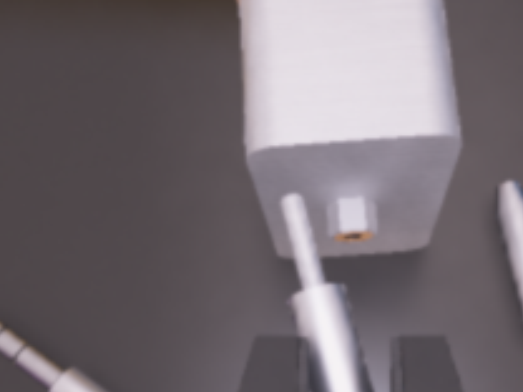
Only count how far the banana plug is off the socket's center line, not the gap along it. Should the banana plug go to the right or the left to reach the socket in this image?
The right
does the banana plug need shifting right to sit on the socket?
yes
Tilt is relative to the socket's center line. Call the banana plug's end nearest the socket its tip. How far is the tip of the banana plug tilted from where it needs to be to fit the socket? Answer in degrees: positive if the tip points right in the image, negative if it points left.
-11°
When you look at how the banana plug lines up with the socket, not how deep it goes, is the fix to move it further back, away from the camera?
Yes
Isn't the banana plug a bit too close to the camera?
Yes
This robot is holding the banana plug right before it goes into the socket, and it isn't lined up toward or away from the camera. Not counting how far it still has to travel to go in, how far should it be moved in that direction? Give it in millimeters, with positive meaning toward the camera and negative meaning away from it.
-32 mm
